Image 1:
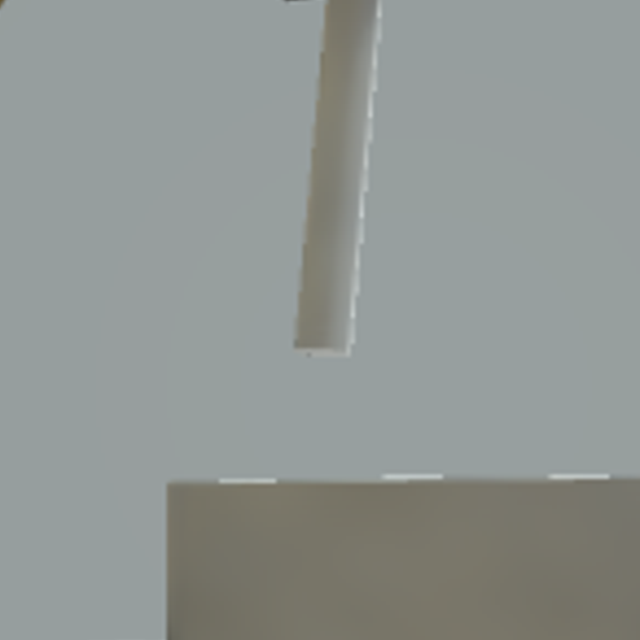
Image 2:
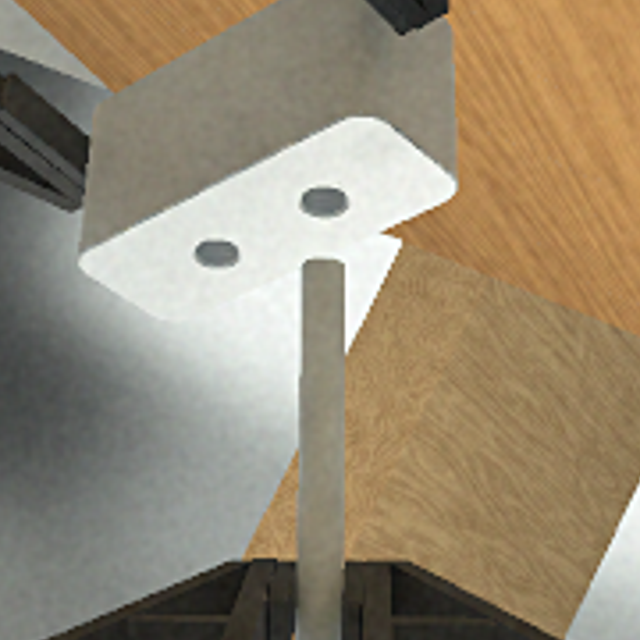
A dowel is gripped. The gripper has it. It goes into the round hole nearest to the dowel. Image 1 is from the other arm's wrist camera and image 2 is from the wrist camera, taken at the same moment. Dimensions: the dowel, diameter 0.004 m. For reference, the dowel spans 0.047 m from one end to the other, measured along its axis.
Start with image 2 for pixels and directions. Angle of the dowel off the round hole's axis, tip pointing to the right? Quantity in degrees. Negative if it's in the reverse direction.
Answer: 0
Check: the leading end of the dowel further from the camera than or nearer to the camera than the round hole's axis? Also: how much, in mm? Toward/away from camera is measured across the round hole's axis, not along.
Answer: nearer, 2.1 mm
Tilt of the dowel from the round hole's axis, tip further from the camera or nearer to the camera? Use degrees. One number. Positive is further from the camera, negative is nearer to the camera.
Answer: -9
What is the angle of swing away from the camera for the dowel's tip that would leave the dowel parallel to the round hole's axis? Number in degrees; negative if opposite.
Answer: 9
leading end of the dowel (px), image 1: x=322, y=352
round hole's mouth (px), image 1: x=345, y=478
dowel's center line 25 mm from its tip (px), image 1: x=352, y=12
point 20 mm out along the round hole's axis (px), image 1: x=341, y=197
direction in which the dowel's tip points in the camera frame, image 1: [-0.08, 0.98, -0.15]
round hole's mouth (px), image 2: x=324, y=202
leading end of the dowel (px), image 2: x=323, y=267
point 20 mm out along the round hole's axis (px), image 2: x=321, y=384
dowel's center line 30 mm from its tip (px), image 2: x=320, y=589
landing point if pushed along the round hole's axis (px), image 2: x=324, y=188
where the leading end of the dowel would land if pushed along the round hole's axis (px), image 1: x=323, y=479
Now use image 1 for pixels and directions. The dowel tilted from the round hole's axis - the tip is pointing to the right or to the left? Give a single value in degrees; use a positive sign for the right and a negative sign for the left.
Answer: -6
